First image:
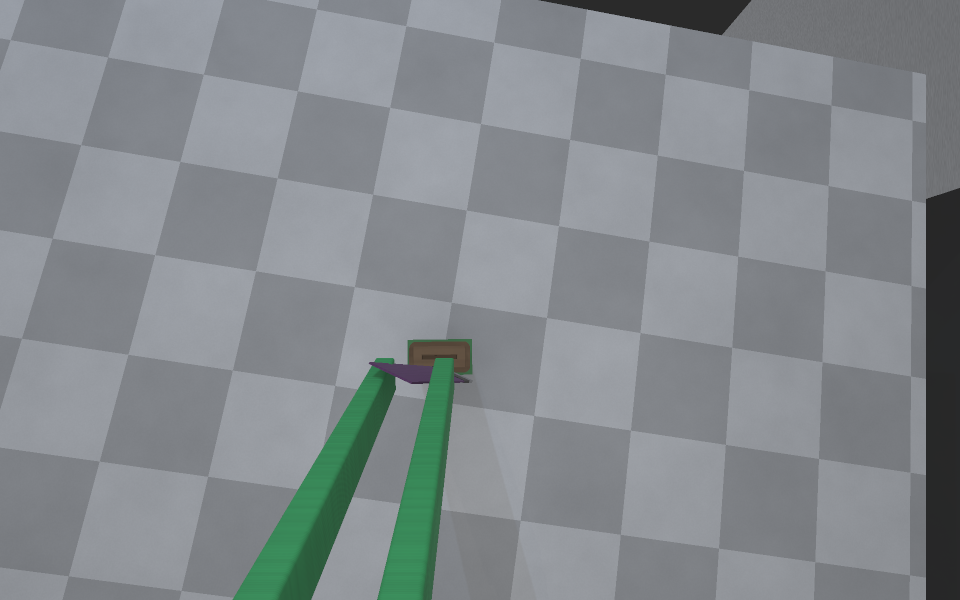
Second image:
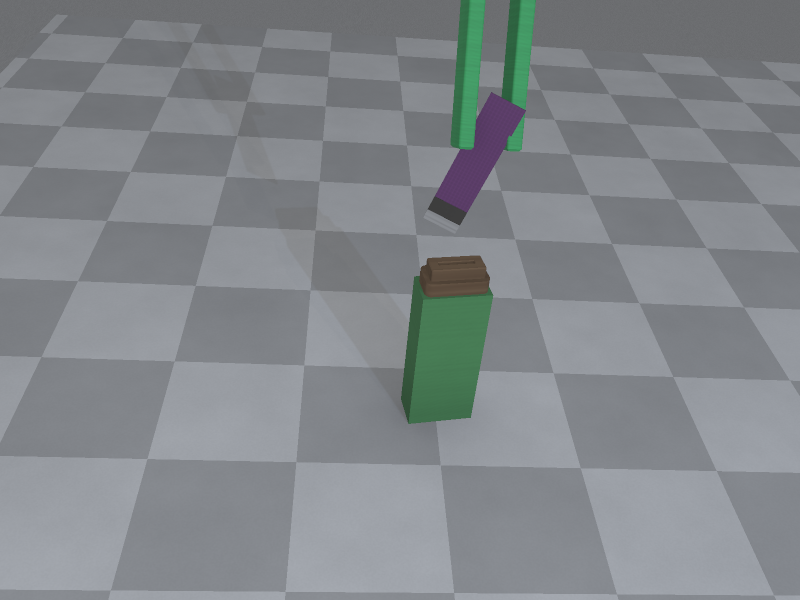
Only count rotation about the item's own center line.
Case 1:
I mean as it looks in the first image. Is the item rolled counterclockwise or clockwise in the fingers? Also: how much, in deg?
Clockwise, 23°
